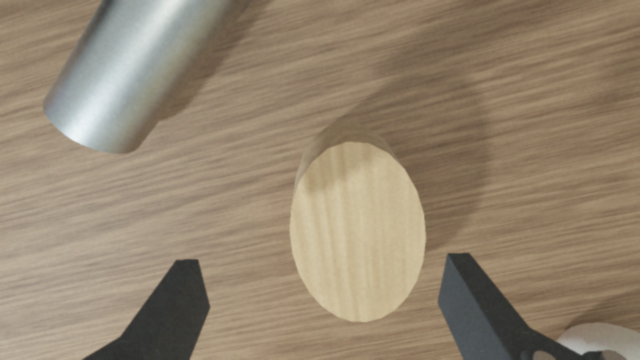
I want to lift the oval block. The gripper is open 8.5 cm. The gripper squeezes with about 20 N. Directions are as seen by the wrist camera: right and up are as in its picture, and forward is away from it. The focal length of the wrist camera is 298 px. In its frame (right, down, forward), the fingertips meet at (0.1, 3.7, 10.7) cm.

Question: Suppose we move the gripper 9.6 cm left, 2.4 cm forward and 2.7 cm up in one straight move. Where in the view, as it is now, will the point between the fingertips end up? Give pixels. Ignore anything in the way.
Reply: (103, 201)

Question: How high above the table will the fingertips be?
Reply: 3.4 cm

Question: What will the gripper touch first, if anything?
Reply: Nothing
